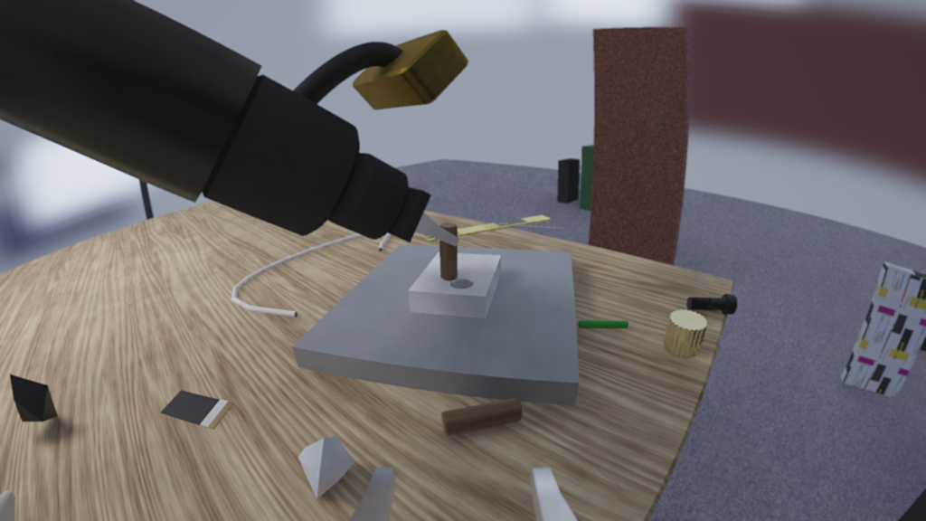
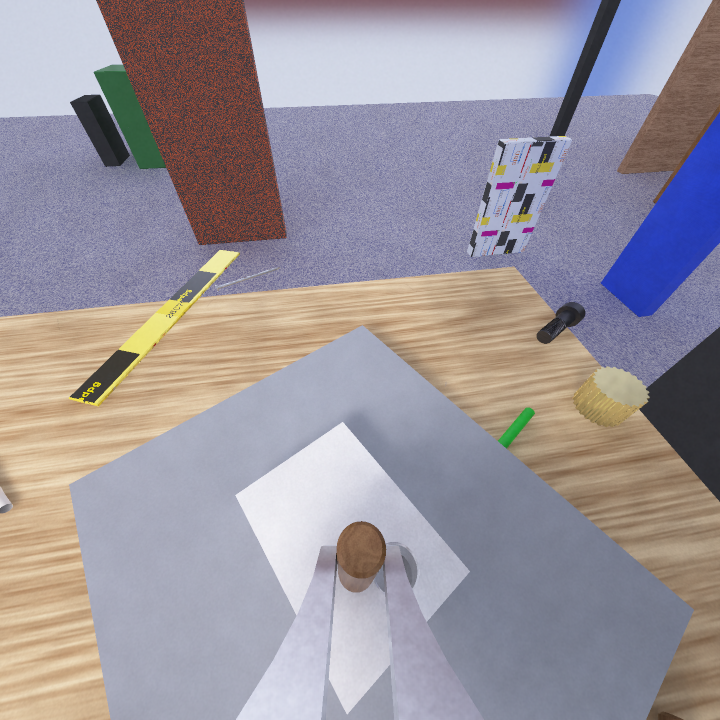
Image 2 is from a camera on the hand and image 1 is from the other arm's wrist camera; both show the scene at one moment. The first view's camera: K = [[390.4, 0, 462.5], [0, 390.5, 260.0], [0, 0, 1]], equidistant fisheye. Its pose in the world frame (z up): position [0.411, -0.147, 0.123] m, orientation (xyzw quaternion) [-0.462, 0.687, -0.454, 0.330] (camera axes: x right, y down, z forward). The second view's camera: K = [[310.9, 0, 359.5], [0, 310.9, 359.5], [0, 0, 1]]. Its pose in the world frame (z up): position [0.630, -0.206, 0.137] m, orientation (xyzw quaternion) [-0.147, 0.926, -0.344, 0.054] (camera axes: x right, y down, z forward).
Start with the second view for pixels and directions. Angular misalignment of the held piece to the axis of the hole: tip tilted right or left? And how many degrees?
Left, 2°
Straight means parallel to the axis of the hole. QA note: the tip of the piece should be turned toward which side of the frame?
Right
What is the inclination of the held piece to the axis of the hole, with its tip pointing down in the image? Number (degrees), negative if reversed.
0
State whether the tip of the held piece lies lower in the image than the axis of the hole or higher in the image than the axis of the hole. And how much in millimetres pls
Lower, 0.4 mm
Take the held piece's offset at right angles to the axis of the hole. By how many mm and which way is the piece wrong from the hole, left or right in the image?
12.6 mm left
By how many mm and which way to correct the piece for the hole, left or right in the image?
12.6 mm right
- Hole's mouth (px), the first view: (461, 283)
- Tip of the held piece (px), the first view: (449, 277)
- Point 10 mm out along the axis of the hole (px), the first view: (460, 269)
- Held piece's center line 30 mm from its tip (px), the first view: (448, 234)
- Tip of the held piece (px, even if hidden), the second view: (356, 570)
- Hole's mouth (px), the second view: (395, 568)
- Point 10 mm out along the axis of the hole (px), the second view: (398, 564)
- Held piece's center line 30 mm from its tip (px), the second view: (360, 552)
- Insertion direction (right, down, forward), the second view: [0.00, 0.65, 0.76]
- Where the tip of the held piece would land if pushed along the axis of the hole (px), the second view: (356, 570)
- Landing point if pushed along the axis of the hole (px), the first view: (449, 278)
